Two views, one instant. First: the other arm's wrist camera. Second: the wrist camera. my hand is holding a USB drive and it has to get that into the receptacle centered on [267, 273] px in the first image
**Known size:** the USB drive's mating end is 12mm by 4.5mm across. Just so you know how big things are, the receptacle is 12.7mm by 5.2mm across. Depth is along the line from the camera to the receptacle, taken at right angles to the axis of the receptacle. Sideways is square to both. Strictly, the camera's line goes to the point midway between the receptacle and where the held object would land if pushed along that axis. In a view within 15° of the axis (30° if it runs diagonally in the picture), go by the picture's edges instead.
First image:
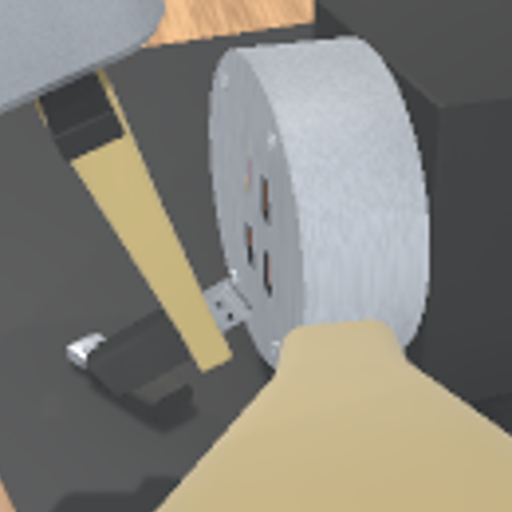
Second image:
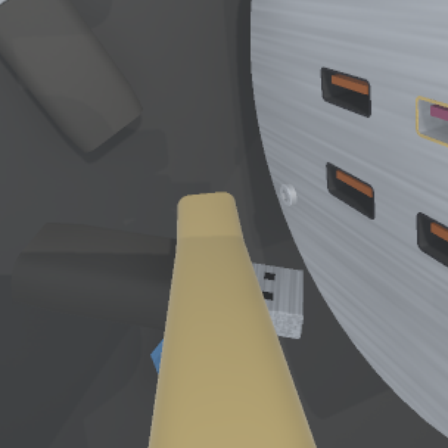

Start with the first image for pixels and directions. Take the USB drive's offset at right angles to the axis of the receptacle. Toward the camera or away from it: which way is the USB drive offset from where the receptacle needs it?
Toward

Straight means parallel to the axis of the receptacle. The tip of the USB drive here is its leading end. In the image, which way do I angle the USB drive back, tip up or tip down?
Tip down

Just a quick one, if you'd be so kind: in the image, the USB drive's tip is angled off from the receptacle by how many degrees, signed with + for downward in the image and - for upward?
-19.2°

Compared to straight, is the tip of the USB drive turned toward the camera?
Yes

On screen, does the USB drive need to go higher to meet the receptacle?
Yes
